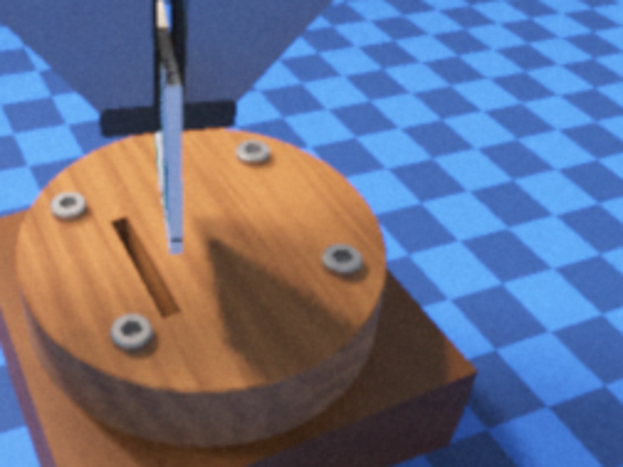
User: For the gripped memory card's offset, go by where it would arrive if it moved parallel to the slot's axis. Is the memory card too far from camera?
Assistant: Yes
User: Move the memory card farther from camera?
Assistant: No
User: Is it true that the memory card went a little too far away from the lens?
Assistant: Yes
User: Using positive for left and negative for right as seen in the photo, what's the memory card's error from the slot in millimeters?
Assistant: -5 mm
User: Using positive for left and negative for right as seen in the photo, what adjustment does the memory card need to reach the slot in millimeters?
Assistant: +5 mm
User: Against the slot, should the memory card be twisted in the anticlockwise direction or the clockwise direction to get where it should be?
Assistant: anticlockwise
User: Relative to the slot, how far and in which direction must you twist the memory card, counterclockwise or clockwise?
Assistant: Twist it 17° counterclockwise.
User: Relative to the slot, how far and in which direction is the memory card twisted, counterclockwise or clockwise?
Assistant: It's twisted 17° clockwise.
